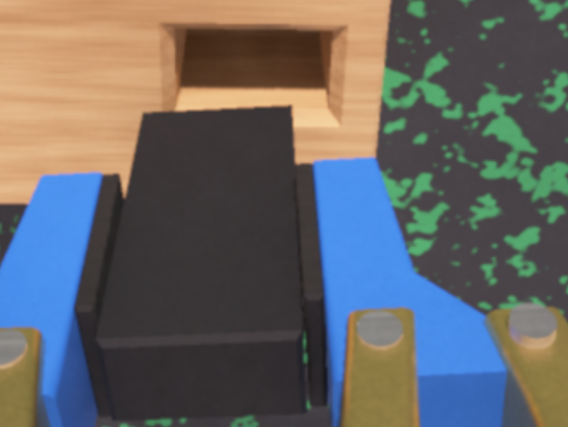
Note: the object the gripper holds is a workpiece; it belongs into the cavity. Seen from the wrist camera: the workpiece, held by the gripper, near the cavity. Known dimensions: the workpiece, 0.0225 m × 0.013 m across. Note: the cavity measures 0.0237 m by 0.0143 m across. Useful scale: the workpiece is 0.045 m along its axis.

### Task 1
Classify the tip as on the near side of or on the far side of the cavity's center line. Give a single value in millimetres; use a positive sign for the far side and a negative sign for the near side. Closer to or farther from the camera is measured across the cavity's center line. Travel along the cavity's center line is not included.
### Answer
10

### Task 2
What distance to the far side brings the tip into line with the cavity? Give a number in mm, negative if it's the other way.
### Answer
-10

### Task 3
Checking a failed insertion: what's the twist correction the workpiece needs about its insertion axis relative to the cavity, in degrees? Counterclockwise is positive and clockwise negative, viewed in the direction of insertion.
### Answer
-4.6°

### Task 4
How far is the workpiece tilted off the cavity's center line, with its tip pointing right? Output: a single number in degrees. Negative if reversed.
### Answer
0.6

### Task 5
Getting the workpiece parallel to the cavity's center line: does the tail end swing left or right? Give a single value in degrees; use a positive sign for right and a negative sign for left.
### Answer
0.6

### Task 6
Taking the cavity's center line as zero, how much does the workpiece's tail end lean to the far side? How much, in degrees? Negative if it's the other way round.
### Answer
-1.2

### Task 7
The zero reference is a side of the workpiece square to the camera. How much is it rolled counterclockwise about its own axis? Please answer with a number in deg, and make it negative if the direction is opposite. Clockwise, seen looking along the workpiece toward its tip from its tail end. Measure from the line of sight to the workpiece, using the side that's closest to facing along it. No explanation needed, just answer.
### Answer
8.1

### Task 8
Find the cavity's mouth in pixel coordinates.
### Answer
(253, 76)

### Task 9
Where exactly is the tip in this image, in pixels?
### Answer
(221, 141)

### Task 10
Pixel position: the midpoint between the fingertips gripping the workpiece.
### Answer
(213, 220)

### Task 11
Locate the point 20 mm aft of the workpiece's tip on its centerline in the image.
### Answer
(214, 228)

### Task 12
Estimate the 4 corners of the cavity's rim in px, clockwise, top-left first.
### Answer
(172, 34), (334, 36), (329, 116), (175, 114)

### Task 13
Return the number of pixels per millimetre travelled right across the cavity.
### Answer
6.6

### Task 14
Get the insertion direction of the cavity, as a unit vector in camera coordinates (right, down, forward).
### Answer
[0.00, -0.49, 0.87]

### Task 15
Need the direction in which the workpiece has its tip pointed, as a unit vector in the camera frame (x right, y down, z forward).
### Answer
[0.00, -0.47, 0.88]

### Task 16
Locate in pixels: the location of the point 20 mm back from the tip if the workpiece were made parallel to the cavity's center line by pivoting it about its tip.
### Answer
(216, 230)
